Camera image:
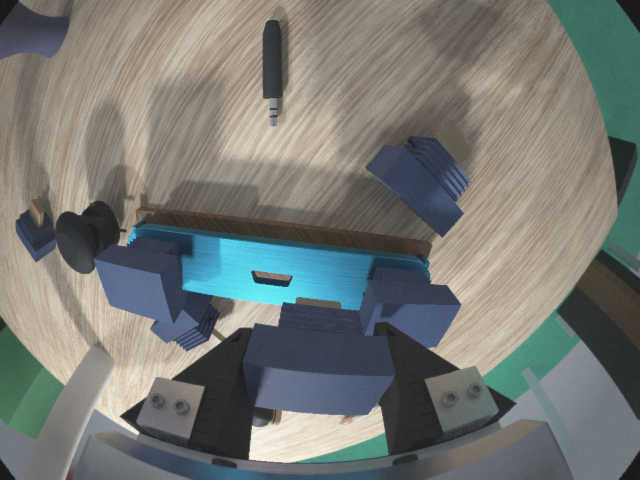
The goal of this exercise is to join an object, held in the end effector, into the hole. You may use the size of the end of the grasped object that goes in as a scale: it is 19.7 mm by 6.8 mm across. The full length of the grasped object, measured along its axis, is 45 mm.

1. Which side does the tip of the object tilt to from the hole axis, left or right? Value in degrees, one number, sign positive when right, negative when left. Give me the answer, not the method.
2.6
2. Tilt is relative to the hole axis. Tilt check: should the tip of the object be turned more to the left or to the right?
left
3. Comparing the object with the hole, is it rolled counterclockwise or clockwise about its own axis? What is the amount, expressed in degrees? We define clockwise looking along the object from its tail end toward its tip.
Counterclockwise, 0.5°
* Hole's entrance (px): (271, 279)
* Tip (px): (317, 304)
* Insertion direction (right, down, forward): [-0.02, -0.43, 0.90]
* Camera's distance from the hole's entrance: 11.8 cm
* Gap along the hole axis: 15.5 mm
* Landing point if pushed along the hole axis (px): (316, 284)
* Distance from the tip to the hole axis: 22.4 mm
